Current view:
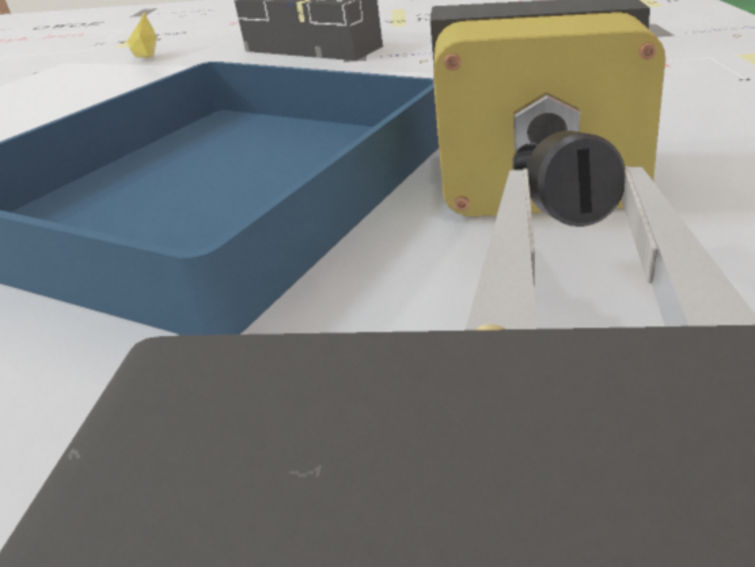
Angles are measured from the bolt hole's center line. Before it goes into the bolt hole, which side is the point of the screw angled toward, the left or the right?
It's angled toward the left.
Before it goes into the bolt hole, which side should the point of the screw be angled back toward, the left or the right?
It should be angled back toward the right.
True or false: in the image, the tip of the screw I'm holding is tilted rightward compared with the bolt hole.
False
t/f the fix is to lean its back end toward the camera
false
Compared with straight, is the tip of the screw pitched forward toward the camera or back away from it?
The tip is pitched back away from the camera.
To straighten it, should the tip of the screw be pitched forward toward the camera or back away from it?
The tip should be pitched forward toward the camera.
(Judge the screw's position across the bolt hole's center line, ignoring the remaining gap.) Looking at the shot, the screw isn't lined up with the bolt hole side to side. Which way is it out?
Left
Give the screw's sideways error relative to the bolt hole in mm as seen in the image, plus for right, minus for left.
-6.6 mm
